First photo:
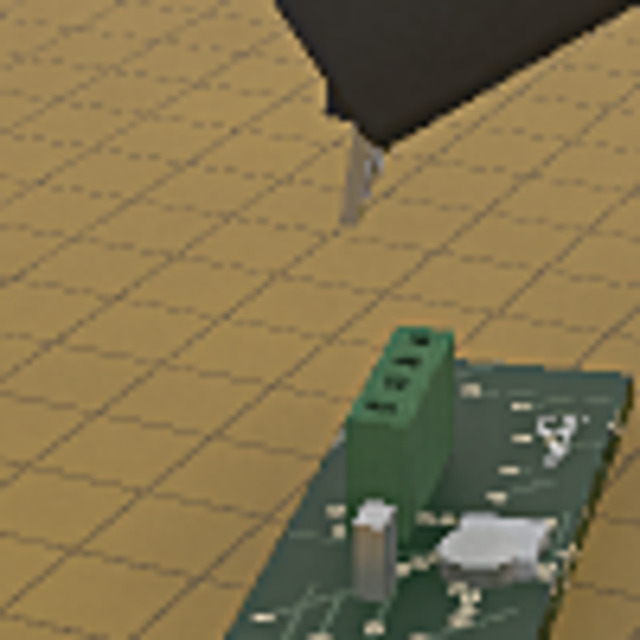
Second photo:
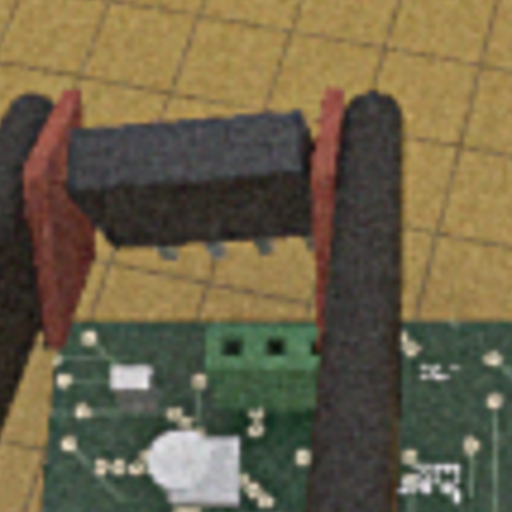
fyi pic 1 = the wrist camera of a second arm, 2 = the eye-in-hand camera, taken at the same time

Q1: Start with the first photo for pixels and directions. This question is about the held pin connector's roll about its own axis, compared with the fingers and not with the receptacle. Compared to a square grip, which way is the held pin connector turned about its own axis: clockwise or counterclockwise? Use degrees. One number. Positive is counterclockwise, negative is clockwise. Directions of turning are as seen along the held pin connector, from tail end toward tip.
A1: 3

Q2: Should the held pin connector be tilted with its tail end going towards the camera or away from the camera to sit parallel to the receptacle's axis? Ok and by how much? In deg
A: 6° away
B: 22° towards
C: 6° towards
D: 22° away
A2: A

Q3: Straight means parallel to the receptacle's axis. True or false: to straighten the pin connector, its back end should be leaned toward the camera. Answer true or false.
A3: false

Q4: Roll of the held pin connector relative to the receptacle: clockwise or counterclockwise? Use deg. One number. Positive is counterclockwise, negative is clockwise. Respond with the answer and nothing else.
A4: 2

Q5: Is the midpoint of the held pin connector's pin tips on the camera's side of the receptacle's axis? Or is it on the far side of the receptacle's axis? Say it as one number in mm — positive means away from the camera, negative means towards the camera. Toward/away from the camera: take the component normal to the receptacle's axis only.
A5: -4

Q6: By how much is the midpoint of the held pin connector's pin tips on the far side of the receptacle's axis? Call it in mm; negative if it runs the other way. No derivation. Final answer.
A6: -4
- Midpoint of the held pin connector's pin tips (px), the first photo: [366, 184]
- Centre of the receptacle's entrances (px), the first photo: [401, 370]
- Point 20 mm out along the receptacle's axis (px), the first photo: [399, 168]
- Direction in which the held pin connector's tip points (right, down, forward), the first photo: [-0.13, 0.89, 0.45]
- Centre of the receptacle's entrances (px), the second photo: [298, 345]
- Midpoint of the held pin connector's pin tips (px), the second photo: [243, 249]
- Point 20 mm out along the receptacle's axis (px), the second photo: [281, 266]
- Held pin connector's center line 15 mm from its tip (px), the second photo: [213, 200]
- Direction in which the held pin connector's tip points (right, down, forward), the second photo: [0.09, 0.34, 0.94]
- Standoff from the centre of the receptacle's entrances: 20 mm
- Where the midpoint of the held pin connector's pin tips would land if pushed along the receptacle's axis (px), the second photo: [262, 329]
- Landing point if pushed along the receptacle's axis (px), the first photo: [369, 387]

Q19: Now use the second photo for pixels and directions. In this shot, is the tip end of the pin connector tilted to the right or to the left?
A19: It's tilted to the right.

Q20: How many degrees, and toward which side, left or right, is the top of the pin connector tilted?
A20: 6 degrees, left

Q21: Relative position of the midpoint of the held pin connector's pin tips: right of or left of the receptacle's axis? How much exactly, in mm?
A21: 3 mm left

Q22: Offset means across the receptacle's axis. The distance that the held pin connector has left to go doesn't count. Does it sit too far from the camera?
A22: Yes.

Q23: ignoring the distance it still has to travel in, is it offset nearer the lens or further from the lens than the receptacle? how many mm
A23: further from the lens, 3 mm
